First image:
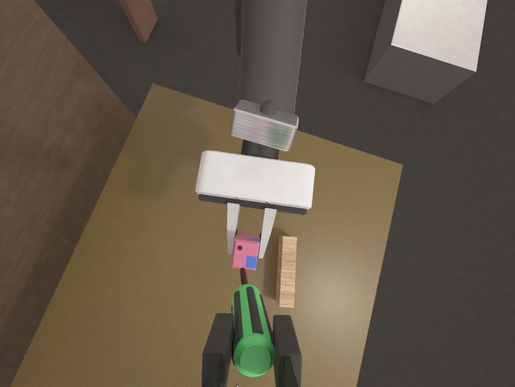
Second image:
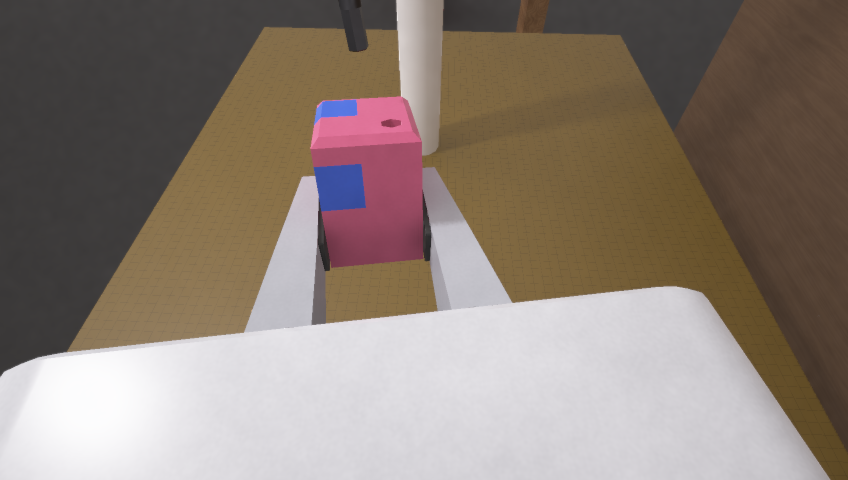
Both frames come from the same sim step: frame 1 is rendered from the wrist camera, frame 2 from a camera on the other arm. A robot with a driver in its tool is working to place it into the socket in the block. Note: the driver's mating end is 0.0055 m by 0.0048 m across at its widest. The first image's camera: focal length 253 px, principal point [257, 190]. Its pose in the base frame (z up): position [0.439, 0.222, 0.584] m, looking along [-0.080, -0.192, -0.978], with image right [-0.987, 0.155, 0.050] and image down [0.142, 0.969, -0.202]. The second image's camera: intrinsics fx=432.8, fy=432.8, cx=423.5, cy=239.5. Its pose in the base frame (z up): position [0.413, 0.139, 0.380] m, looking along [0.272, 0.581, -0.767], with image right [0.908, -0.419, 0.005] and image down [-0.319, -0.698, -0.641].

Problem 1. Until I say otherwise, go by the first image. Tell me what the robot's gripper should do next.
Swing the driver's tail end 6° left, pivoting on its tip. Twist it 11° counterclockwise, as seen from its tail end. Shift the driver 8 mm left and 17 mm closer to the camera. Then push it straight in.
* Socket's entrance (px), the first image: [239, 247]
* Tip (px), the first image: [242, 270]
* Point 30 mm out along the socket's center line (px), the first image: [237, 256]
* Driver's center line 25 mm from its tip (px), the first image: [244, 279]
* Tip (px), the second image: [359, 49]
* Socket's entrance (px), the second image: [391, 123]
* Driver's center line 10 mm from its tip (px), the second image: [350, 7]
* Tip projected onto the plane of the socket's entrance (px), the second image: [363, 101]
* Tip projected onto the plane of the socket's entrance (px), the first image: [243, 265]

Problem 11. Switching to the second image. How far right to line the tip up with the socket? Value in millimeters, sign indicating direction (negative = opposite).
+7

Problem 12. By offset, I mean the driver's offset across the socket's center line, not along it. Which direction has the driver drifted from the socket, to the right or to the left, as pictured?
It has drifted to the left.
